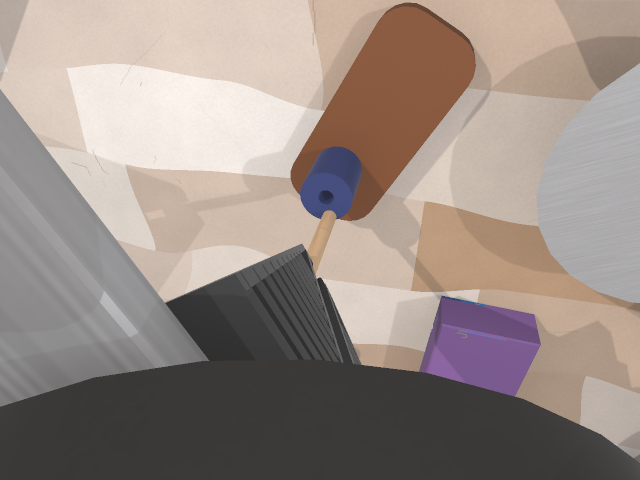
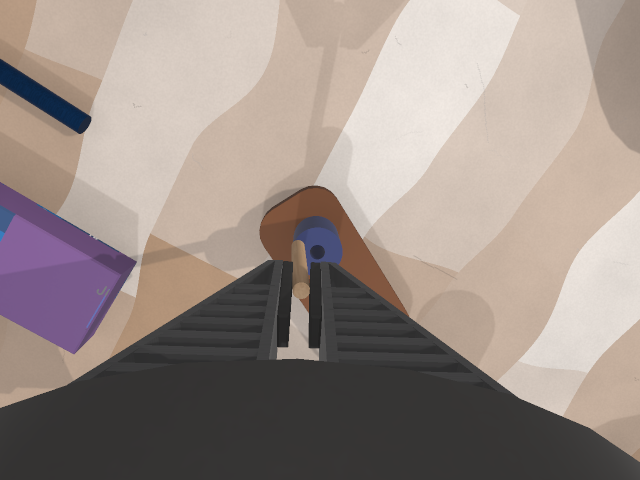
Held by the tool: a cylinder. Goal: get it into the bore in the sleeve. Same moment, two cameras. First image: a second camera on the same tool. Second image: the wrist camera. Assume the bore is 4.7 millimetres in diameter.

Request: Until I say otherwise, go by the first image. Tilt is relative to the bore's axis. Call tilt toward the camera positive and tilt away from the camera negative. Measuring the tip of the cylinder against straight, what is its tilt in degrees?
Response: -3°
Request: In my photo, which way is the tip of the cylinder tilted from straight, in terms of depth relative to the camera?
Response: Away from the camera
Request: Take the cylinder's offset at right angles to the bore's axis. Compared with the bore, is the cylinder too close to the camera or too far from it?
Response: Too far
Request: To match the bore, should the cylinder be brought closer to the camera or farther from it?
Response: Closer
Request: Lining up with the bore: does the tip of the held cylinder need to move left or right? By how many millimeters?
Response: Left, 3.2 mm
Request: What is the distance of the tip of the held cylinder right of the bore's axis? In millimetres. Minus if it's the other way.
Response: +3.2
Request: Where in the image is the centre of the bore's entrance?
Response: (326, 197)
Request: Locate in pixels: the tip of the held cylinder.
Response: (329, 216)
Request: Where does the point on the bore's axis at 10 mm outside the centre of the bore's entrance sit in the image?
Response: (318, 214)
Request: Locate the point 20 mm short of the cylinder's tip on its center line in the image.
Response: (315, 251)
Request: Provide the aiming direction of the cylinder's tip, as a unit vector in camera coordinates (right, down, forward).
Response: [0.20, -0.51, 0.84]
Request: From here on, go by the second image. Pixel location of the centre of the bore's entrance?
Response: (317, 252)
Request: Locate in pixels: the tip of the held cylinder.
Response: (298, 246)
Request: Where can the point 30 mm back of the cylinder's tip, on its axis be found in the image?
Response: (300, 279)
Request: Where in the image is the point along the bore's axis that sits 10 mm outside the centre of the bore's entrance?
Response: (318, 260)
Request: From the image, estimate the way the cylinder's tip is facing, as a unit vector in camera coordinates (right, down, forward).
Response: [-0.06, -0.27, 0.96]
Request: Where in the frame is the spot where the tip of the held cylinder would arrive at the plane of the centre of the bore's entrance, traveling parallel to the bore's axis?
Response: (298, 246)
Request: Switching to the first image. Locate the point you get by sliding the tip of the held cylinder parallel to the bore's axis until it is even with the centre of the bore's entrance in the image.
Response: (329, 216)
